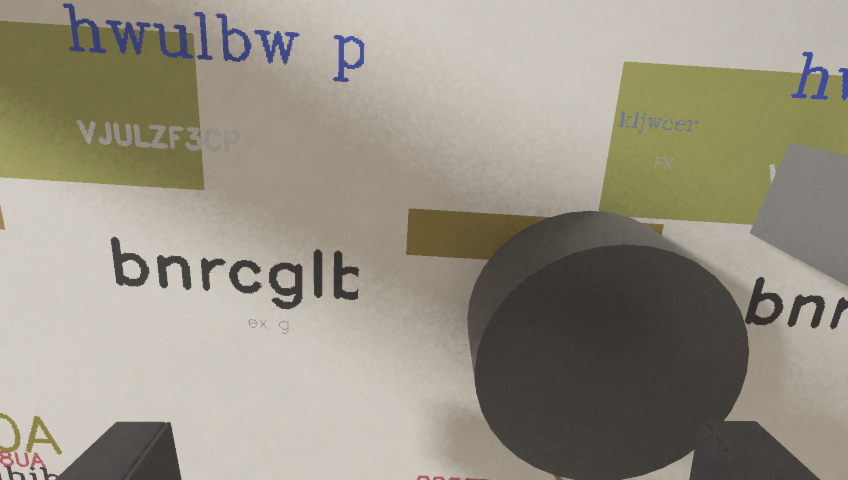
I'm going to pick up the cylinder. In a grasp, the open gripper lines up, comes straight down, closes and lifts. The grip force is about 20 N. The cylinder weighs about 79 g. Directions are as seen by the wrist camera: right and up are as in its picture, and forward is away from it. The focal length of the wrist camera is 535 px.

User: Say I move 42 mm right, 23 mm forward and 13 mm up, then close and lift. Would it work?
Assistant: No.

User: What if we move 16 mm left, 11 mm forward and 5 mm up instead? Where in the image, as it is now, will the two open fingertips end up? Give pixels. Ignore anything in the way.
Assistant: (127, 422) and (588, 422)
